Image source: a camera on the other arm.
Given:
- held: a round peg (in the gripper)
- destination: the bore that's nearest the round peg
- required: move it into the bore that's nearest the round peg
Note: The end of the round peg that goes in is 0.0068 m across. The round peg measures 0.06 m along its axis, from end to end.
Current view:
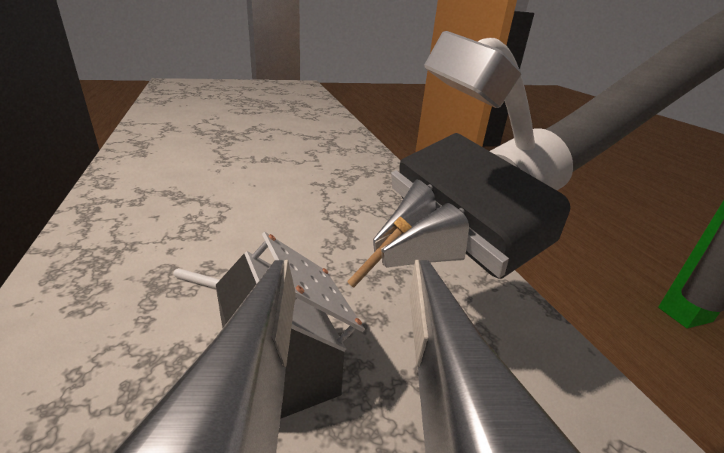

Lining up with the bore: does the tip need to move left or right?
Left

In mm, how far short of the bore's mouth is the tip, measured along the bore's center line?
19.4 mm

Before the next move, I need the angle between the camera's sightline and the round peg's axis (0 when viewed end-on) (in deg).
79°

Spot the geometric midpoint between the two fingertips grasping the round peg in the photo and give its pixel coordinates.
(379, 253)

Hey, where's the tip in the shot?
(350, 284)

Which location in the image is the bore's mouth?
(325, 297)

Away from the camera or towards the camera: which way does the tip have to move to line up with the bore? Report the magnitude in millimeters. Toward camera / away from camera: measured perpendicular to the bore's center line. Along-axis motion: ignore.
Can't tell exactly from this view: probably between 7.0 mm towards and 5.0 mm away. A closer look or another angle would help.

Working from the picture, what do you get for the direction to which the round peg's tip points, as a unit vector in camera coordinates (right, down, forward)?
[-0.68, 0.73, 0.07]

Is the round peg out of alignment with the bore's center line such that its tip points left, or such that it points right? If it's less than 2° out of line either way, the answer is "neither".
neither

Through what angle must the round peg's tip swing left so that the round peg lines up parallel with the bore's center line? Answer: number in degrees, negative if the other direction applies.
0
